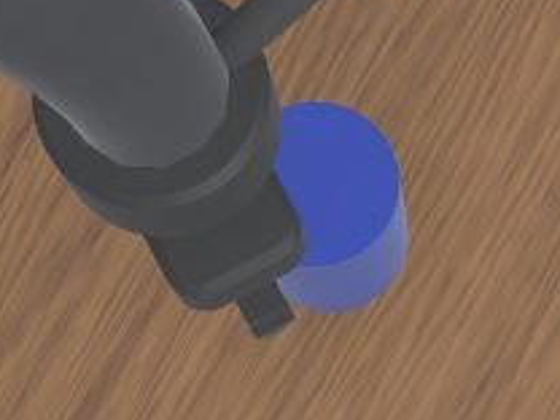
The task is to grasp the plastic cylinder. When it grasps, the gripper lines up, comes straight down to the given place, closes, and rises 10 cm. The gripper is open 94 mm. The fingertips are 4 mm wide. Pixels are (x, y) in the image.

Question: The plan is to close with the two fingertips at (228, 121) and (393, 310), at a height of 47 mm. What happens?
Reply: It's held firmly, and lifts cleanly.
